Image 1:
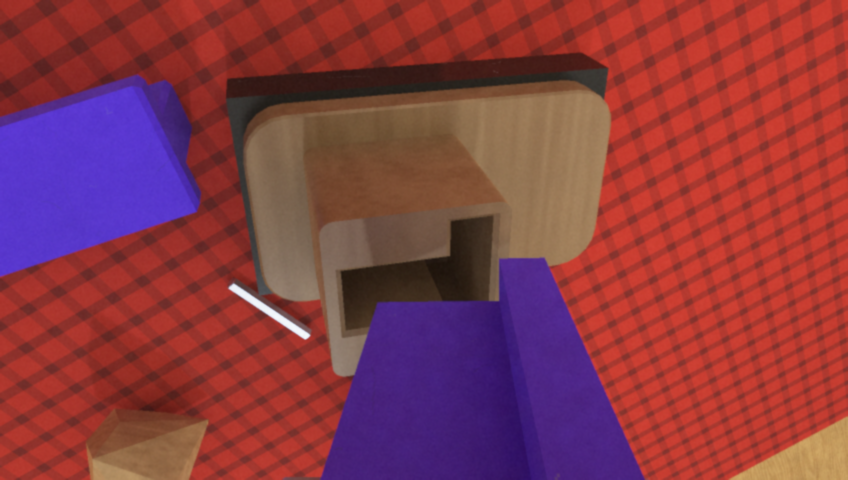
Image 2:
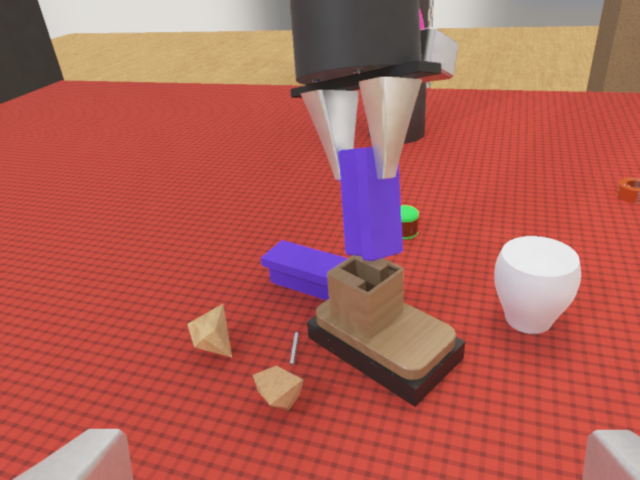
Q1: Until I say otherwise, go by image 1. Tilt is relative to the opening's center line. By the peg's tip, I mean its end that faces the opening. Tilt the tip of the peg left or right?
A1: Left
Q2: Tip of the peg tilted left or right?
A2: Right
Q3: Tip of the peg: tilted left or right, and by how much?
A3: Right by 10°
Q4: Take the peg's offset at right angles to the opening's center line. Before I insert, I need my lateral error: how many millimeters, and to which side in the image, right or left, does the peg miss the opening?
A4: 4.1 mm, right
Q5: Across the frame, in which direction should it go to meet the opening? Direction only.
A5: left
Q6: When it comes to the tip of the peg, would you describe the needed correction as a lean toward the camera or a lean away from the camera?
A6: Toward
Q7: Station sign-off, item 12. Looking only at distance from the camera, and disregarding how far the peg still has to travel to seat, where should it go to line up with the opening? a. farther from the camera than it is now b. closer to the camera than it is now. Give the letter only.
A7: b
